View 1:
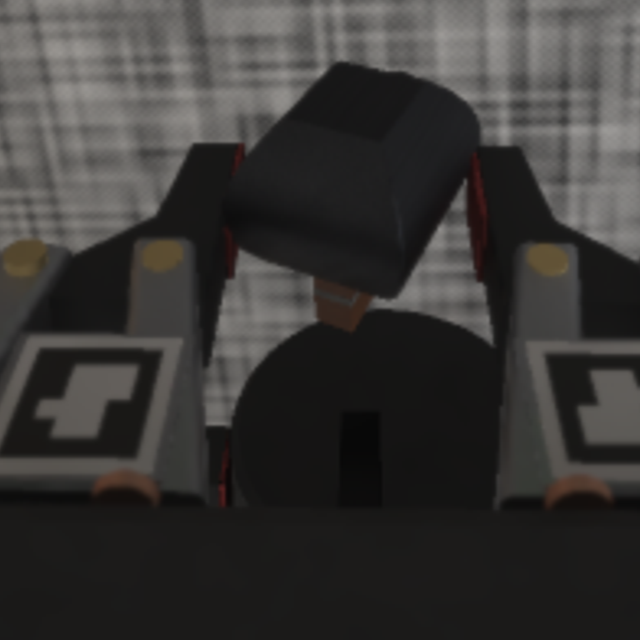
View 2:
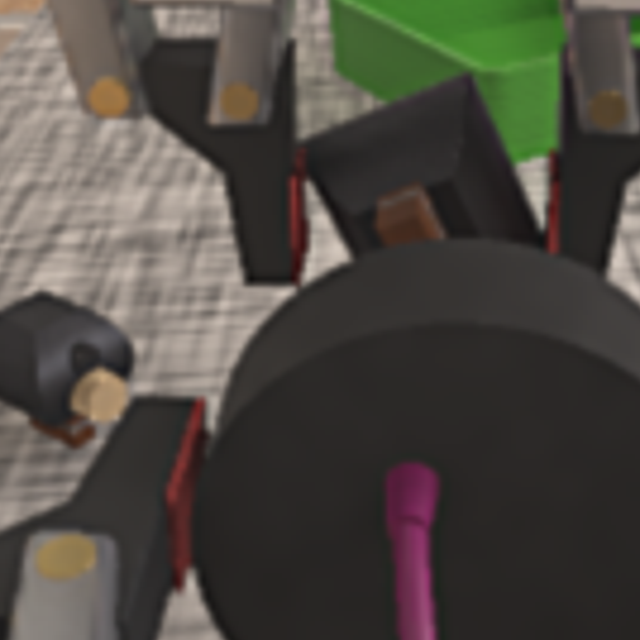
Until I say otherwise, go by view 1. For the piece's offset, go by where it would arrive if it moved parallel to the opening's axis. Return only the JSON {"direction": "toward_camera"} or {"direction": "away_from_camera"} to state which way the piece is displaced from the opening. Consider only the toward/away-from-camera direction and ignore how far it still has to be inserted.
{"direction": "away_from_camera"}

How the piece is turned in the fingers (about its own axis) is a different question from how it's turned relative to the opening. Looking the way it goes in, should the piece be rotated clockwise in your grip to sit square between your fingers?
No

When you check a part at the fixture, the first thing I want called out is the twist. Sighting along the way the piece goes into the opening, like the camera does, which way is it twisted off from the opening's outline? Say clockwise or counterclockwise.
clockwise

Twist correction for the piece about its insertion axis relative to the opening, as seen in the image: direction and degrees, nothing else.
counterclockwise 24°

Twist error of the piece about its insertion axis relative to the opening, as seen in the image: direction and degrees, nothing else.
clockwise 24°
